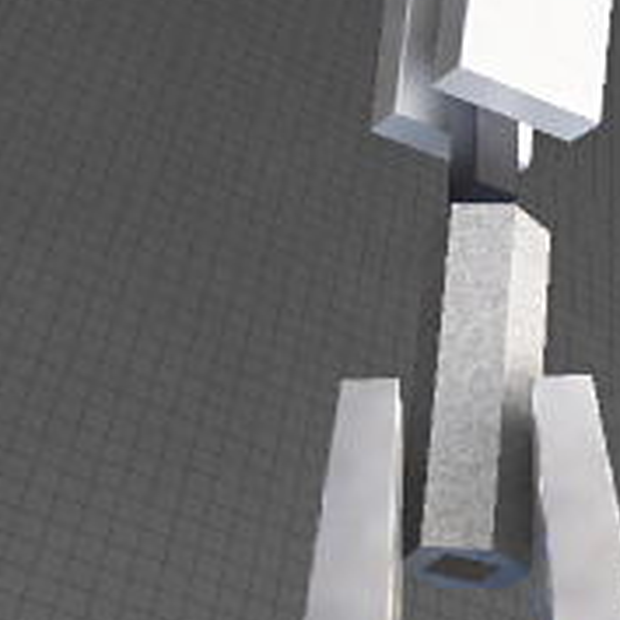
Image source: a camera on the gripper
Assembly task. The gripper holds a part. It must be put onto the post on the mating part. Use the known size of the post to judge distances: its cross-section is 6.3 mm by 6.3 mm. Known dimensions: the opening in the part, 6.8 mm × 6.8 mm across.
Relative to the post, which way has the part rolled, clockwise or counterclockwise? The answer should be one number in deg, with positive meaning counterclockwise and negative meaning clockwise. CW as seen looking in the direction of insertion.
9

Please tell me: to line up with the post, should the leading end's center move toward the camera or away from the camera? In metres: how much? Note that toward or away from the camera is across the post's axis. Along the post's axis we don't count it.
0.0010 m away

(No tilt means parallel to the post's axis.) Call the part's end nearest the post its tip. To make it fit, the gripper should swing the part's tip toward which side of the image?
Left

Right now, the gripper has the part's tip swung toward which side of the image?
Right
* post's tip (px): [482, 199]
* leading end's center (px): [488, 230]
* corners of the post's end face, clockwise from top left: [446, 203], [475, 179], [519, 196], [489, 219]
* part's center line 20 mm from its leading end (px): [476, 382]
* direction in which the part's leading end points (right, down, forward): [0.09, -0.86, 0.50]
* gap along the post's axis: 0.0050 m
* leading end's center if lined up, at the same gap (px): [482, 235]
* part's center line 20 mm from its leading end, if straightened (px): [486, 383]
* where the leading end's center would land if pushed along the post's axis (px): [489, 195]
